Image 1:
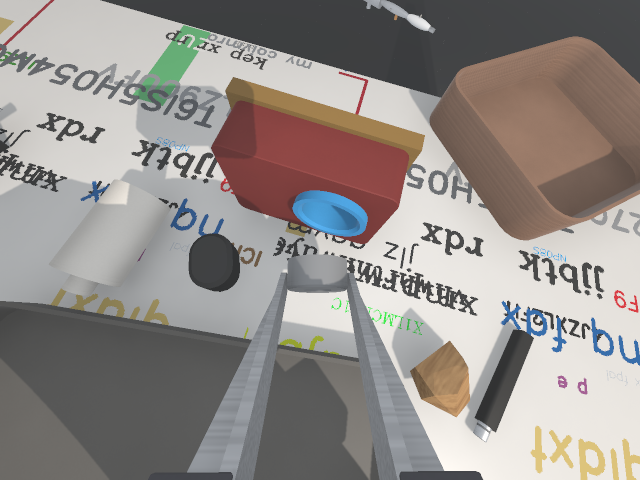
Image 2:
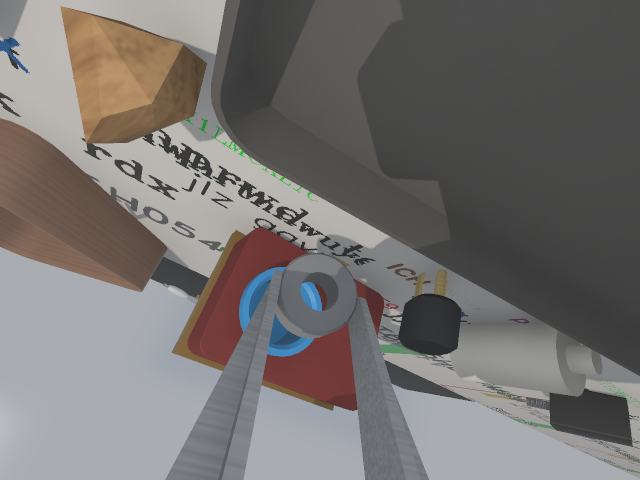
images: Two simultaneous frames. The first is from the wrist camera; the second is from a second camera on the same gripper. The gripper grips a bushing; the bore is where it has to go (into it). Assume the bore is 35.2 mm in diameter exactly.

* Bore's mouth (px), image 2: [285, 310]
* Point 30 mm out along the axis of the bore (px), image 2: [314, 305]

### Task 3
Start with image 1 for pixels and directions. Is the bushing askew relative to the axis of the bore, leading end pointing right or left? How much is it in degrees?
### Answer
17° left

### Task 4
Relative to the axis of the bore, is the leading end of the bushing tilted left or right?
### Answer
Left
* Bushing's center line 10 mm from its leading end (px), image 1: [317, 278]
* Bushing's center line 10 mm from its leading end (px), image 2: [315, 294]

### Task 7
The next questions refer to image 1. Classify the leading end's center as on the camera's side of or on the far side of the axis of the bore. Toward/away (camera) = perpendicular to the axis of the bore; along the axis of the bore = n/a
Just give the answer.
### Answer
Far side

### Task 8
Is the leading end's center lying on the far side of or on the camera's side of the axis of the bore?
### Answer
Far side
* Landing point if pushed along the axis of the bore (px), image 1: [329, 222]
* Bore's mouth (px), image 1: [328, 219]
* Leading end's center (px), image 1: [317, 261]
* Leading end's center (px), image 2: [310, 299]
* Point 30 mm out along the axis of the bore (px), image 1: [313, 266]

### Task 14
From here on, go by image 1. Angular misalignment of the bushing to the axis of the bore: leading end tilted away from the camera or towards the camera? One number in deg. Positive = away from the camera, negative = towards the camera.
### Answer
0
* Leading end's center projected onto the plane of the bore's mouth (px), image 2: [285, 304]
